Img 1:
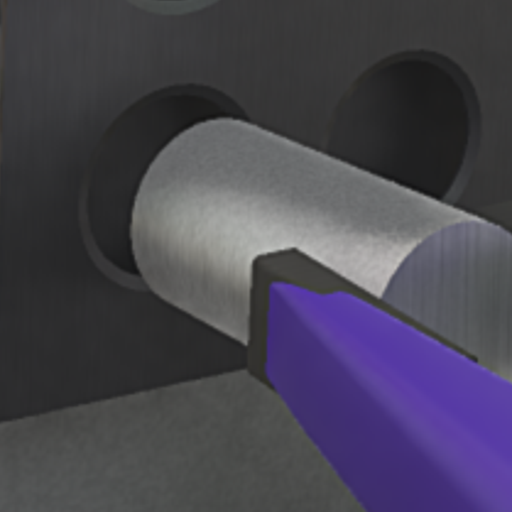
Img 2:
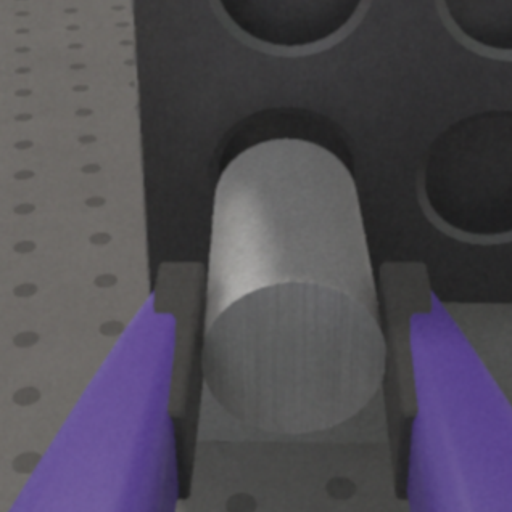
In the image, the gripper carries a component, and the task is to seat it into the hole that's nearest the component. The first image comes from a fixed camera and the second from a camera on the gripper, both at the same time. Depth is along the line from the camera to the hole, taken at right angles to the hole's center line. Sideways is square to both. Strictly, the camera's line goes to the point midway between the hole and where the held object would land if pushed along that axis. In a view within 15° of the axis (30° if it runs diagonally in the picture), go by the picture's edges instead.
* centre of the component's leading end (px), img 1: x=212, y=214
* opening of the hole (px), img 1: x=171, y=188
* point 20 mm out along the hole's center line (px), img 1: x=246, y=234
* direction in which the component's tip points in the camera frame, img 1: [-0.50, -0.12, 0.86]
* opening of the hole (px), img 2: x=286, y=176
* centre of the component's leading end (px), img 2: x=285, y=203
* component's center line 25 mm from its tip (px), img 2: x=289, y=266
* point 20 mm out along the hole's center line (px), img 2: x=286, y=226
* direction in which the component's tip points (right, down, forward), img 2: [-0.03, -0.42, 0.90]
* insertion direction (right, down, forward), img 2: [0.00, -0.48, 0.88]
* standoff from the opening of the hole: 11 mm
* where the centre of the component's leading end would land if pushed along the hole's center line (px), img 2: x=286, y=177
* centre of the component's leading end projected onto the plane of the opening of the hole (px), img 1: x=171, y=188
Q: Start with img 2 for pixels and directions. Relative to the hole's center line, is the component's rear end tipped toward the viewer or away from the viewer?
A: toward
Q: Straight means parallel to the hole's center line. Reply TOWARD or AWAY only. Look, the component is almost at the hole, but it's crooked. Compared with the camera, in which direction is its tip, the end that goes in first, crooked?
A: AWAY
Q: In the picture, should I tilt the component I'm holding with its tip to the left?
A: No
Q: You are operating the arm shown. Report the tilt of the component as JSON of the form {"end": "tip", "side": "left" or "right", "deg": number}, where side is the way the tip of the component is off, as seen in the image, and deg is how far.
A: {"end": "tip", "side": "left", "deg": 2}
